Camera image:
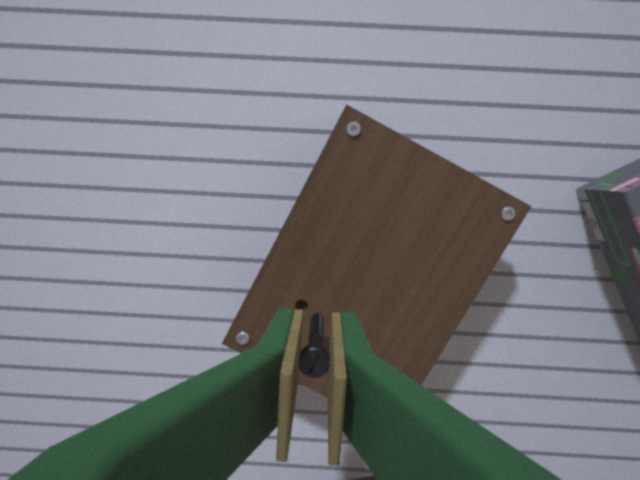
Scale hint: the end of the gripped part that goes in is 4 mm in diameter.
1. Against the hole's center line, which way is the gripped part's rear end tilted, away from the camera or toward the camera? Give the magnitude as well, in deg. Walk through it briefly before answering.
Tip at (317, 318)
30 mm back along its center line: (314, 360)
If it were straight, that would be at (314, 360)
The difference has a component of 0.3 px away from the camera
At about 3.95 px/mm, that's 0.3 / 3.95 = 0.1 mm
Its rear end leans asin(0.1 / 30) = 0° that way
=> 0 deg
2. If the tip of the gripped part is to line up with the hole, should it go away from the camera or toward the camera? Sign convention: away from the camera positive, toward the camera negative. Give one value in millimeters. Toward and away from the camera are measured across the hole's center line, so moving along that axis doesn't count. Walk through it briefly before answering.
Tip at (317, 318), hole at (301, 305)
Gap along the axis ≈ 9.1 mm
Pushed straight in, it lands at (317, 309)
Its miss has a component of 1.5 px away from the camera
Scale that way ≈ 2.95 px/mm
Offset = 1.5 / 2.95 = 0.5 mm
=> -0.5
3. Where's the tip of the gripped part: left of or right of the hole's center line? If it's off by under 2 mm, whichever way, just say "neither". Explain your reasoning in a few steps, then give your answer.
Tip at (317, 318), hole at (301, 305)
Gap along the axis ≈ 9.1 mm
Pushed straight in, it lands at (317, 309)
Its miss has a component of 16.6 px right
Scale that way ≈ 3.06 px/mm
Offset = 16.6 / 3.06 = 5.4 mm
=> Right
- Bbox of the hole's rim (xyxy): [294, 299, 308, 312]
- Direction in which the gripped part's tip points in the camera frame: [0.02, -0.17, 0.99]
